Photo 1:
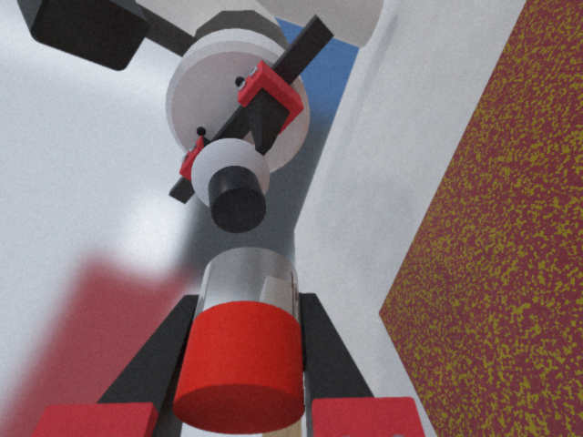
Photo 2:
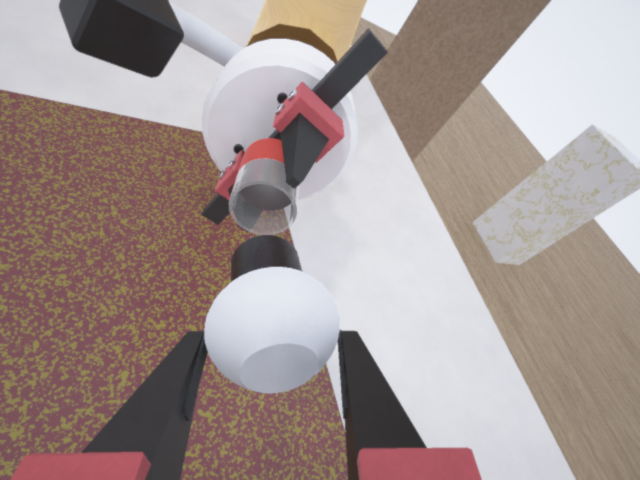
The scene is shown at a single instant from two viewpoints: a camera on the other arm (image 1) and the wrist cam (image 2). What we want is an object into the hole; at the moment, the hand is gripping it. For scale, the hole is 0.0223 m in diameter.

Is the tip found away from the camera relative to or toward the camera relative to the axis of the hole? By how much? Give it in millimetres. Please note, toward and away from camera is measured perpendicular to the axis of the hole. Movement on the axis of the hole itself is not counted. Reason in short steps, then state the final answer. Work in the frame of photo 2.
Photo 2: tip at [265, 261], hole at [263, 209]
Photo 1: tip at [239, 211], hole at [251, 280]
Let g be the gap along the axis, d the offset away from photo 2's camera, and s the offset to the right in photo 2
s ≈ 3.5 mm
In photo 2 it looks 14.5 mm out along the axis: 0.62 g + 0.79 d - 0.02 s = 14.5
In photo 1 it looks 22.6 mm out along the axis: 0.77 g - 0.25 d - 0.59 s = 22.6
Solving: g = 30.3 mm, d = -5.3 mm
=> Toward, 5.3 mm
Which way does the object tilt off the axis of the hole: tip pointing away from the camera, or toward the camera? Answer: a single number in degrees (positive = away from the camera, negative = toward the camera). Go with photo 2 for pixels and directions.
9
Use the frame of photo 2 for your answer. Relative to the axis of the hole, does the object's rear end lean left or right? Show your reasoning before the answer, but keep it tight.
Tip at [265, 261]
30 mm back along its center line: [276, 343]
If it were straight, that would be at [250, 354]
The difference has a component of 22.9 px right
At about 4.43 px/mm, that's 22.9 / 4.43 = 5.2 mm
Its rear end leans asin(5.2 / 30) = 10° that way, so its tip points left
=> Right
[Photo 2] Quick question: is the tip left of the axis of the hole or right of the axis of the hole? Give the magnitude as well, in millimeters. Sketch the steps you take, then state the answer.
Tip at [265, 261], hole at [263, 209]
Gap along the axis ≈ 30.2 mm
Pushed straight in, it lands at [274, 200]
Its miss has a component of 9.8 px right
Scale that way ≈ 2.81 px/mm
Offset = 9.8 / 2.81 = 3.5 mm
=> Right, 3.5 mm
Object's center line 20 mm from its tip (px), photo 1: [233, 183]
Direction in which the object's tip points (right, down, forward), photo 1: [0.25, 0.56, -0.79]
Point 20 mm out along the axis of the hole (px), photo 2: [255, 247]
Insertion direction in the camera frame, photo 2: [0.00, -0.67, 0.74]
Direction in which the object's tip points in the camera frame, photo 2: [-0.21, -0.57, 0.80]
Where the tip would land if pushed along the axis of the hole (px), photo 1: [228, 281]
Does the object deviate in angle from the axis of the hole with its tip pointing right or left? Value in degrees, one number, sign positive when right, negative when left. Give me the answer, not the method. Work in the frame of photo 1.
12
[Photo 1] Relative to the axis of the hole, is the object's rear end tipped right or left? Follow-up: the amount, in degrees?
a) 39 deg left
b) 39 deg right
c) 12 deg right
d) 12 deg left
d
